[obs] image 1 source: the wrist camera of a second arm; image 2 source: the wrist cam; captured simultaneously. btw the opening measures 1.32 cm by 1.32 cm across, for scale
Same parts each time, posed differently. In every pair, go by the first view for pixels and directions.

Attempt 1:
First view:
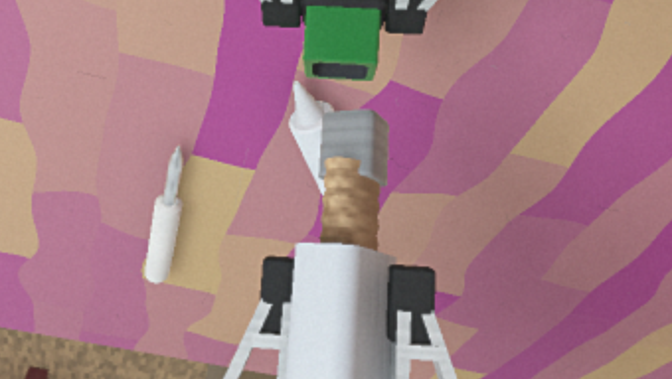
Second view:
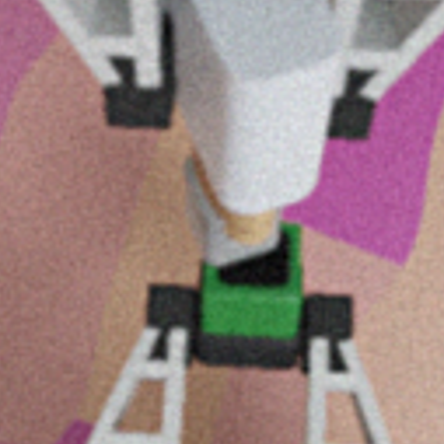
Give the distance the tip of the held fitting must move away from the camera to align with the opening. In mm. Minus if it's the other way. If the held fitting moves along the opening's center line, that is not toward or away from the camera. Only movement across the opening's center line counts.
2.4

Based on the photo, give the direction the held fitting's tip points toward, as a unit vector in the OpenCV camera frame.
[0.07, -0.96, 0.28]

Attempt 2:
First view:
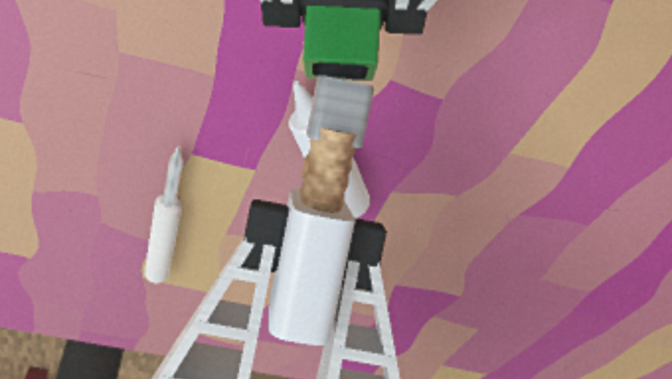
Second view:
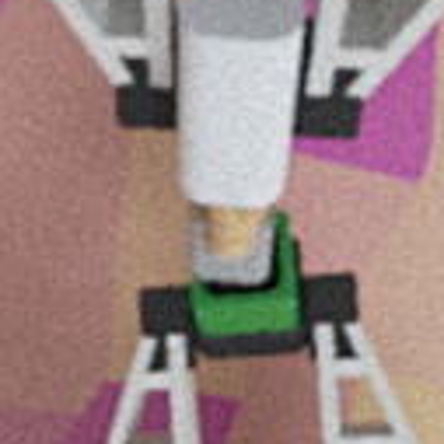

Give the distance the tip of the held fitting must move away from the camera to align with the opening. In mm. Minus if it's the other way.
-0.6

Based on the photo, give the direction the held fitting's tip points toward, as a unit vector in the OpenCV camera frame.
[0.20, -0.98, -0.07]

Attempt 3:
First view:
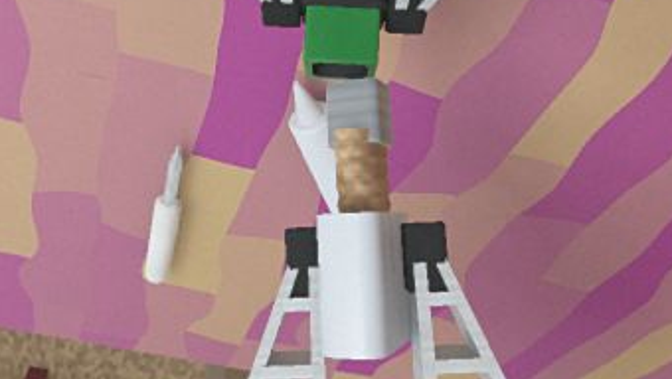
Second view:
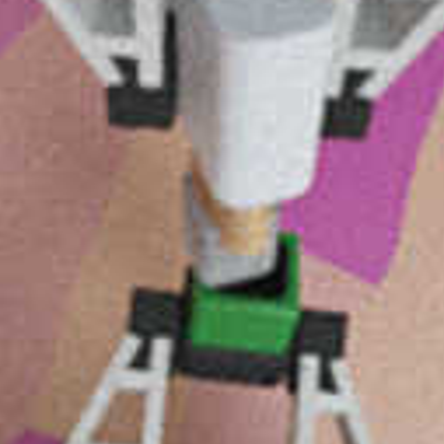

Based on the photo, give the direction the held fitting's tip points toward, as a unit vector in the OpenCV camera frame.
[-0.04, -0.99, 0.16]

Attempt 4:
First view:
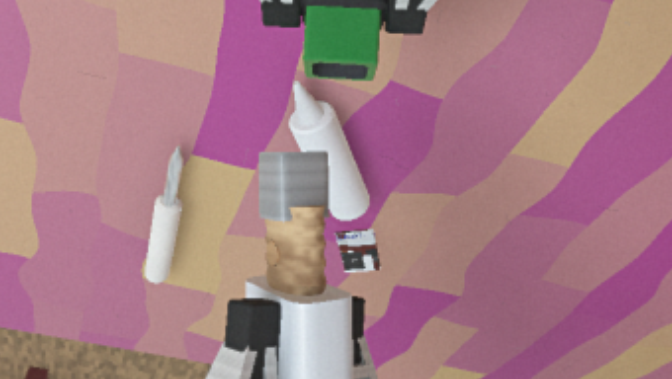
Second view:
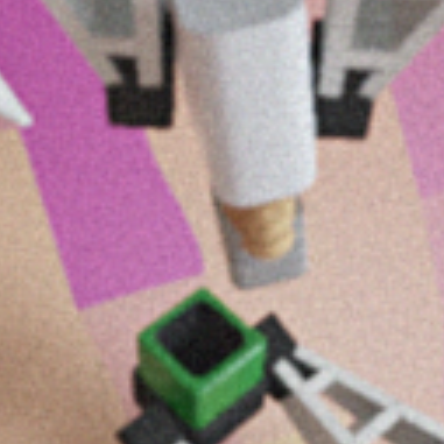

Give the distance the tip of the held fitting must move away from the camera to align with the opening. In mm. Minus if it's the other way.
4.3

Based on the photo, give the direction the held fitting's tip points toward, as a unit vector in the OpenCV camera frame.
[-0.02, -1.00, 0.04]
